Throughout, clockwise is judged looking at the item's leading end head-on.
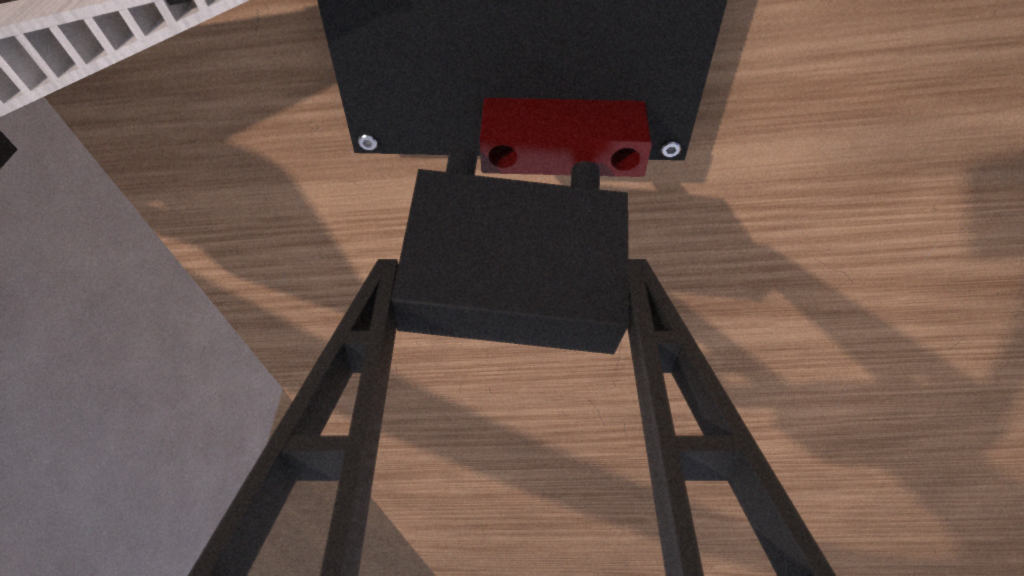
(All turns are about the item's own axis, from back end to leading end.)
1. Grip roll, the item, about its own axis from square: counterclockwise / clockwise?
counterclockwise
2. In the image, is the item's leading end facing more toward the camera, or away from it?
away
